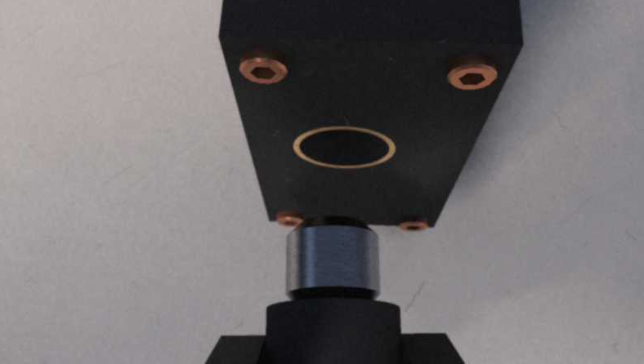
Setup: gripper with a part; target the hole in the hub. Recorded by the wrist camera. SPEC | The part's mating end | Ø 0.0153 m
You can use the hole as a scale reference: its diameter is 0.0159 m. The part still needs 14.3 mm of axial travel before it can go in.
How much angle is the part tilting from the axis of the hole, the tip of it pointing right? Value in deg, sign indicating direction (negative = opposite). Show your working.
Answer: Tip at [332, 224]
20 mm back along its center line: [333, 347]
If it were straight, that would be at [327, 347]
The difference has a component of 5.7 px right
At about 6.4 px/mm, that's 5.7 / 6.4 = 0.9 mm
Its back end leans asin(0.9 / 20) = 3° that way, so its tip points left
Final answer: -3
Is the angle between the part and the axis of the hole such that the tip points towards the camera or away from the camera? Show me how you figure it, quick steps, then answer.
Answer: If it were straight, the part would be seen about 73° from end-on
It's seen about 74° from end-on
Its back end leans 74 - 73 = 1° away from the camera, so its tip points towards the camera
Final answer: Towards
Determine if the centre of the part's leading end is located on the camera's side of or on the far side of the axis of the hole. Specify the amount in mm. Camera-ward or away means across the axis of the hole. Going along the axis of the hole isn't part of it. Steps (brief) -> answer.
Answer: Tip at [332, 224], hole at [344, 148]
Gap along the axis ≈ 14.3 mm
Pushed straight in, it lands at [335, 146]
Its miss has a component of 1.5 px towards the camera
Scale that way ≈ 2.32 px/mm
Offset = 1.5 / 2.32 = 0.6 mm
Final answer: Camera's side, 0.6 mm
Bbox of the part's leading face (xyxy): [300, 215, 364, 232]
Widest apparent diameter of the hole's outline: 90 px
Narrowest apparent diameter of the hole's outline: 37 px
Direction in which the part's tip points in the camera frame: [0.00, -0.94, 0.35]
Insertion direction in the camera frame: [0.05, -0.92, 0.38]
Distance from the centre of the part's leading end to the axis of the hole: 1.7 mm
